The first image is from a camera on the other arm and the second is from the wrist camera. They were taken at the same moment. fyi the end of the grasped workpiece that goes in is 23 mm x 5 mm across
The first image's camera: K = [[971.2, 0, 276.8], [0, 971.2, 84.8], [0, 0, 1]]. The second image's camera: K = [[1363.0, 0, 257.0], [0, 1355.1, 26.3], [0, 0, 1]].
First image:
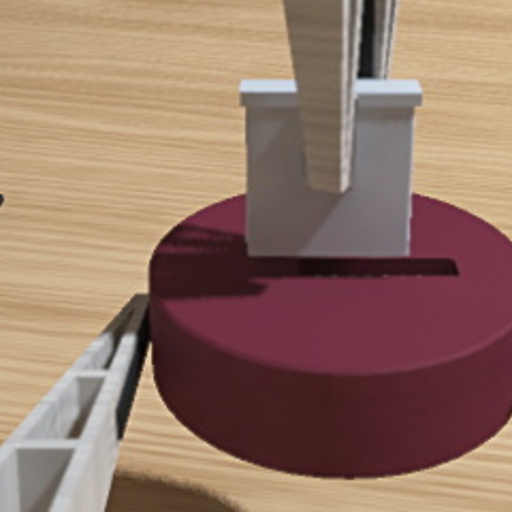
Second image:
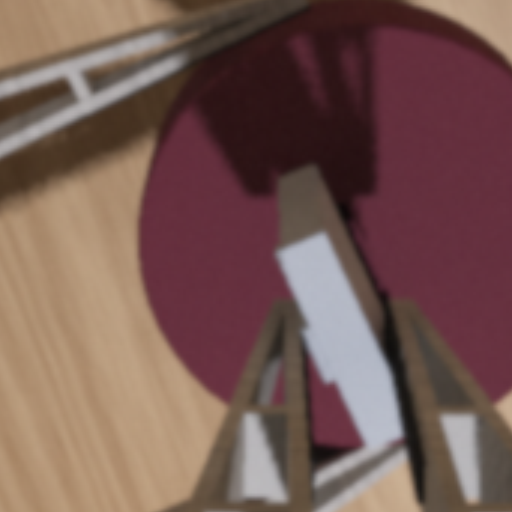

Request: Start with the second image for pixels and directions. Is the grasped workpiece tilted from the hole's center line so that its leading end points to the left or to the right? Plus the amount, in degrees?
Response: 0°
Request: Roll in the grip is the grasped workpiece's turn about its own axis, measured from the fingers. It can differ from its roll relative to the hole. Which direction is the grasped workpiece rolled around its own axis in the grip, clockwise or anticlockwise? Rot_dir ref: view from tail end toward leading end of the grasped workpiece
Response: anticlockwise
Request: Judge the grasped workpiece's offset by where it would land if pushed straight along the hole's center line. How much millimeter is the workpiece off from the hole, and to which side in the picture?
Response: 2.9 mm to the left
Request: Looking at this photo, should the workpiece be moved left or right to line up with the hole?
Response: It should be moved right.
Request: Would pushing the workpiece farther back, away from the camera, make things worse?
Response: No
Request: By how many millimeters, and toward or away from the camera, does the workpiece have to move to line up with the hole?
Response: 7.0 mm away from the camera.
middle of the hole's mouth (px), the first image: (377, 267)
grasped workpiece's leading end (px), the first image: (327, 249)
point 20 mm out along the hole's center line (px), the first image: (382, 140)
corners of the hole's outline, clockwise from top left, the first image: (297, 258), (454, 258), (460, 276), (297, 276)
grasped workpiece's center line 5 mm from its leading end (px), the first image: (327, 218)
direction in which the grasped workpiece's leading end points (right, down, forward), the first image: [0.00, 0.95, 0.31]
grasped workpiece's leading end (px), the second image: (333, 252)
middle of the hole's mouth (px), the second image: (363, 289)
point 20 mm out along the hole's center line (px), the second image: (377, 362)
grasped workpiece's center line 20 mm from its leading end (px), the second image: (343, 322)
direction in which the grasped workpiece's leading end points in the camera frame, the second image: [0.00, -0.22, 0.98]
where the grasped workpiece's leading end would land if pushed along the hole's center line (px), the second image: (331, 241)
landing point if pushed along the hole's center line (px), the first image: (326, 270)
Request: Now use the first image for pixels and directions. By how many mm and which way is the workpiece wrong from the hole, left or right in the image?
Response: 7.4 mm left
